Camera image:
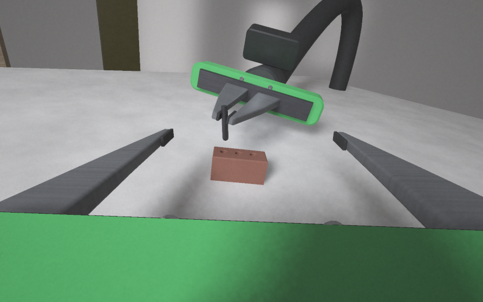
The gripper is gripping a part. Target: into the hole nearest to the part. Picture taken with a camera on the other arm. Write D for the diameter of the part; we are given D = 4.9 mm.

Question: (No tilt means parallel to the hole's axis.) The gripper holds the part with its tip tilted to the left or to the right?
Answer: The tip is tilted to the right.
